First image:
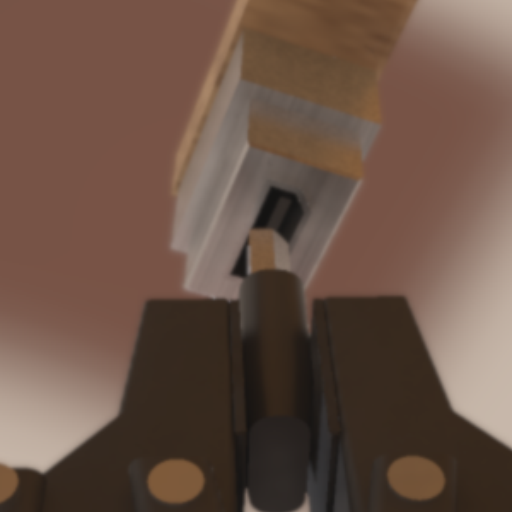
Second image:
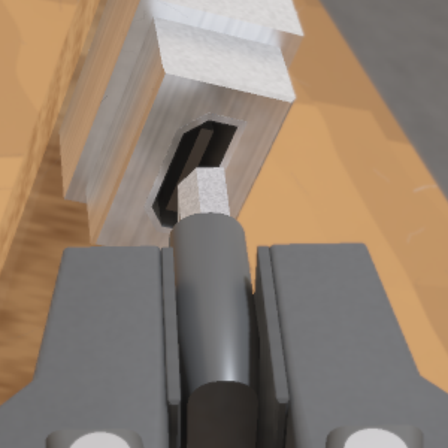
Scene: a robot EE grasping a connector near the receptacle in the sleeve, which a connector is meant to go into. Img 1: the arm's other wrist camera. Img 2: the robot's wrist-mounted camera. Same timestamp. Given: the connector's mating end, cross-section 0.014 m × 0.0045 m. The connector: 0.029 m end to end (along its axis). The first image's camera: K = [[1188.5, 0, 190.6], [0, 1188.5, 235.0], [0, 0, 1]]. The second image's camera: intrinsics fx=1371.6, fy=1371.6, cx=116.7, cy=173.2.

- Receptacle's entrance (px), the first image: (269, 237)
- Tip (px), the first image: (267, 275)
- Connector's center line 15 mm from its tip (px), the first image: (272, 365)
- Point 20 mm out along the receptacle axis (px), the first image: (265, 349)
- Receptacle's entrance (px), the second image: (190, 175)
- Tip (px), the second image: (199, 221)
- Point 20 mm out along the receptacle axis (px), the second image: (215, 305)
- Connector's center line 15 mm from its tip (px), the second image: (209, 324)
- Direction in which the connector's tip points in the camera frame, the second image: [-0.02, -0.61, 0.79]
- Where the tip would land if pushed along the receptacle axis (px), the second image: (190, 176)
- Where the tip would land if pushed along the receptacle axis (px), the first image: (268, 236)
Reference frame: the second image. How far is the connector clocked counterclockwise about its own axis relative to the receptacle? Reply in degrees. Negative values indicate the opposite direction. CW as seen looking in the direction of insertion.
19
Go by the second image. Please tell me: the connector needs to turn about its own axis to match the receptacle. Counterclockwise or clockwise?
Clockwise
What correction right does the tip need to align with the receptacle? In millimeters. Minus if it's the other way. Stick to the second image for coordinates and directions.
0
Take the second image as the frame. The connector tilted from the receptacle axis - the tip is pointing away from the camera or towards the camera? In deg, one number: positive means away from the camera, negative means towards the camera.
1
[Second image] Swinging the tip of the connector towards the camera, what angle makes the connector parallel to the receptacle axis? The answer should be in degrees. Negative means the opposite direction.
1
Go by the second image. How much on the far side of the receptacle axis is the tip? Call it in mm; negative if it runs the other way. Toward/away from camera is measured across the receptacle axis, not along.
0
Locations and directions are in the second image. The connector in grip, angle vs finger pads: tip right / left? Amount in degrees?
1 degree left
